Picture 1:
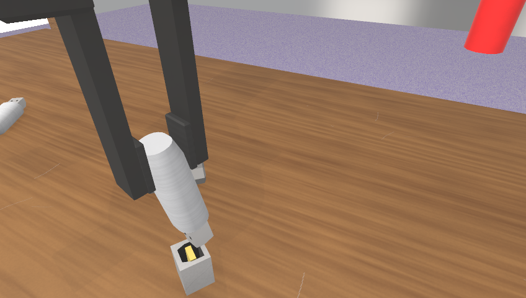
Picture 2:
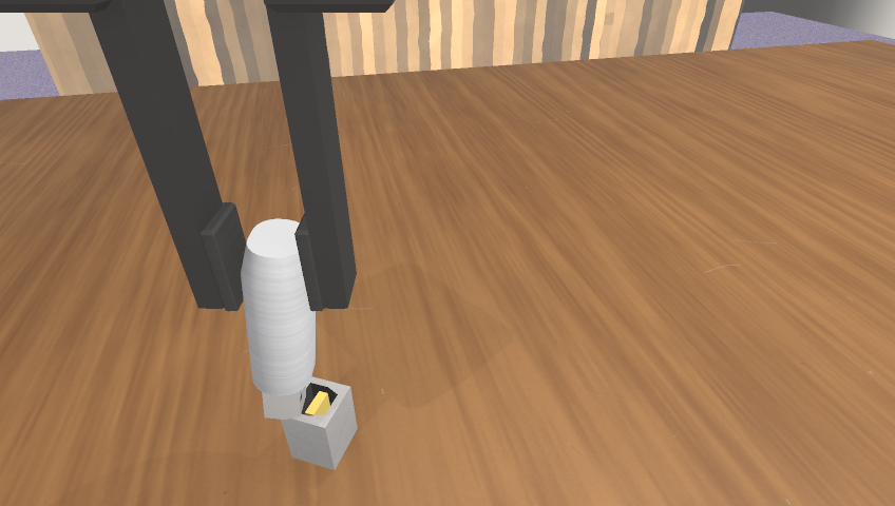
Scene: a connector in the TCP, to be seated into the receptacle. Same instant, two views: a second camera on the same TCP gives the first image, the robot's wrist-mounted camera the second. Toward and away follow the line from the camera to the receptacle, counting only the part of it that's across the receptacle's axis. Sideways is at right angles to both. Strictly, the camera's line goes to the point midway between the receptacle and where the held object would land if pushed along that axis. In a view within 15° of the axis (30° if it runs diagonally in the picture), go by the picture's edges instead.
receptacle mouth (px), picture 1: [190, 251]
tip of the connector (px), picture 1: [199, 237]
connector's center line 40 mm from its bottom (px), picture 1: [161, 158]
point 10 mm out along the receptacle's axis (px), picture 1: [186, 233]
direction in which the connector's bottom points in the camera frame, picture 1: [0.14, 0.75, 0.64]
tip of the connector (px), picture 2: [286, 404]
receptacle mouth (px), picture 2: [315, 400]
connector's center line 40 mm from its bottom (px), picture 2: [279, 264]
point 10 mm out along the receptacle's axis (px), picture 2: [308, 369]
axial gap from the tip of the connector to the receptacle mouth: 0.08 cm
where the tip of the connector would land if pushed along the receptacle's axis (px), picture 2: [287, 406]
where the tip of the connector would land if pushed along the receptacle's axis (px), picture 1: [200, 238]

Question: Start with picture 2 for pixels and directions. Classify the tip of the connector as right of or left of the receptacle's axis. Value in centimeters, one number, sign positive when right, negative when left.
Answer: -0.62

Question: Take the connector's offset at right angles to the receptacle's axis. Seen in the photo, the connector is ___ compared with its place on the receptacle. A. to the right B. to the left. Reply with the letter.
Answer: B

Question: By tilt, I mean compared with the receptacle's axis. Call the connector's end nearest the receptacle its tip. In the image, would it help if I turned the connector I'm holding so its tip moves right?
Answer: Yes

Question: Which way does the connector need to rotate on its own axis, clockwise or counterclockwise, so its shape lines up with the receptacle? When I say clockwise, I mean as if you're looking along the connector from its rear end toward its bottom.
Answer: clockwise

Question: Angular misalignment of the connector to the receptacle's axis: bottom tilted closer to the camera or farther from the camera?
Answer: farther
